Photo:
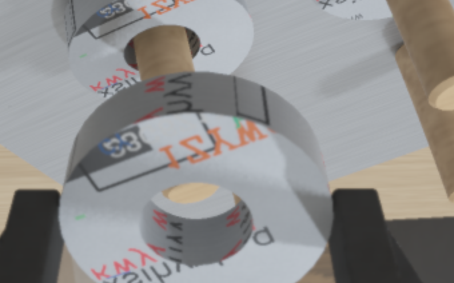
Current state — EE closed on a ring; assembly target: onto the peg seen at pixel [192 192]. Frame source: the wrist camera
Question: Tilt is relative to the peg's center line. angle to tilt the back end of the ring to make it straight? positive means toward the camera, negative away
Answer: -24°
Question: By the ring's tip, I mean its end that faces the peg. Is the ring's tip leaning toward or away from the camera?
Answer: It's leaning away from the camera.
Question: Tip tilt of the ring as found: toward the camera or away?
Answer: As found, the tip is tilted 24° away from the camera.
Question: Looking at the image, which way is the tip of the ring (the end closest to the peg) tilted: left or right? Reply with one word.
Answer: right
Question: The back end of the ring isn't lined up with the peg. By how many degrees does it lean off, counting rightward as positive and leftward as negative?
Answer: -8°
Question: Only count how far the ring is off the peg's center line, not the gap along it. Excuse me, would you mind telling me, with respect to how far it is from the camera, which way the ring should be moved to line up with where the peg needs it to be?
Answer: Farther from the camera
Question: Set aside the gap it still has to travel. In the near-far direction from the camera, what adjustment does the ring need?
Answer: Move it farther from the camera.
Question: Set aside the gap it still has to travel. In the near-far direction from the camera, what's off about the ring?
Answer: It's too near the camera.
